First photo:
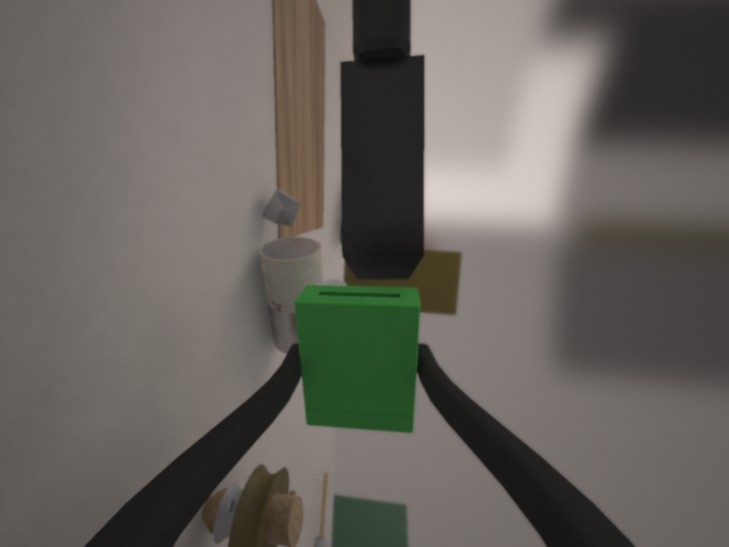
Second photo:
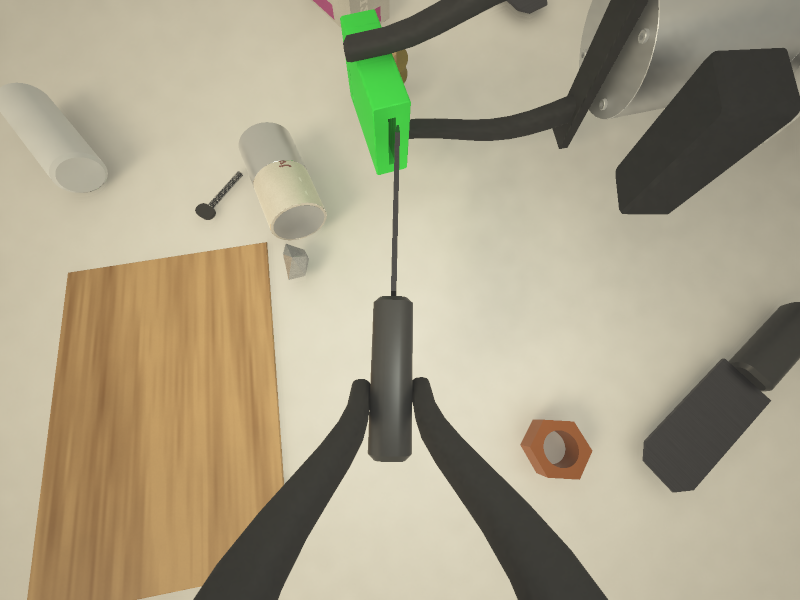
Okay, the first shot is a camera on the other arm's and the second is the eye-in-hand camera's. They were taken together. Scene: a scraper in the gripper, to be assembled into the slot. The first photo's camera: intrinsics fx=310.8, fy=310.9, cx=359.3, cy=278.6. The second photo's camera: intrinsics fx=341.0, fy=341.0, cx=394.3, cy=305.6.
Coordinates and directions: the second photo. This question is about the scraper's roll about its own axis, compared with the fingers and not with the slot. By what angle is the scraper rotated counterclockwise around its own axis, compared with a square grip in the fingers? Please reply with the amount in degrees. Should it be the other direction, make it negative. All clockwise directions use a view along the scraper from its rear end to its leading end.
0
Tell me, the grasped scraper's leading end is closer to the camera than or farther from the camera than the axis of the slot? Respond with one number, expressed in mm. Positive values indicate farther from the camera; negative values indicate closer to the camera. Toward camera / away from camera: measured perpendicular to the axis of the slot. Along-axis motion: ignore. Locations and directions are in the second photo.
-8.1
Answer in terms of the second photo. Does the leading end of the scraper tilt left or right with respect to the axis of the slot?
Right
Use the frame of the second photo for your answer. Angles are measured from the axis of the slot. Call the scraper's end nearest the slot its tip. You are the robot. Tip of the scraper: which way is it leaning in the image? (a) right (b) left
a
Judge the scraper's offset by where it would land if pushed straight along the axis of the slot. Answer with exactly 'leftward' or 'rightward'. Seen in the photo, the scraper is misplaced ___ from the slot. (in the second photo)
rightward
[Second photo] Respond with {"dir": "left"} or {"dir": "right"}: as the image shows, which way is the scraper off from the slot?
{"dir": "right"}
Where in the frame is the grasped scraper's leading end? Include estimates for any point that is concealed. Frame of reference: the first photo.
(382, 279)
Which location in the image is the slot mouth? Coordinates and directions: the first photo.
(358, 294)
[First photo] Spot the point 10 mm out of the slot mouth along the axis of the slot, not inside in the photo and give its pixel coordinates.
(357, 267)
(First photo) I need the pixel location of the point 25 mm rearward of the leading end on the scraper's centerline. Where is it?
(382, 205)
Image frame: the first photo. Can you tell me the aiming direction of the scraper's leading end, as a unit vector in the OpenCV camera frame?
[0.01, 1.00, 0.04]
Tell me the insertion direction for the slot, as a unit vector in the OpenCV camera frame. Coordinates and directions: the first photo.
[0.02, 0.94, 0.35]
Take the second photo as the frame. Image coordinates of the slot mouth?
(392, 143)
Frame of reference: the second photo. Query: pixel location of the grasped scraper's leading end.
(397, 140)
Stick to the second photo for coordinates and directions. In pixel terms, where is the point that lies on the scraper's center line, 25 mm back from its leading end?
(396, 190)
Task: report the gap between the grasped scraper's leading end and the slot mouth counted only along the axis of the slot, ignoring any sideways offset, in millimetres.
6.2
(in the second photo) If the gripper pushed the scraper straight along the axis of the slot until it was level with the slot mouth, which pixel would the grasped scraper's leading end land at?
(393, 128)
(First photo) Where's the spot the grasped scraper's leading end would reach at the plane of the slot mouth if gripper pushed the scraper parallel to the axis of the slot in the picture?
(382, 295)
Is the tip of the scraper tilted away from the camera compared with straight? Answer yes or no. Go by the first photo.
no
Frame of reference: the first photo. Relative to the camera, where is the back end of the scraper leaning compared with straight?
Away from the camera
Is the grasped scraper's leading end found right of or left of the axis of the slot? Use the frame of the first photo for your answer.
Right
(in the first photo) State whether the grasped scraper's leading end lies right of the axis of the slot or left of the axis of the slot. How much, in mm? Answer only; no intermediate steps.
8.5 mm right
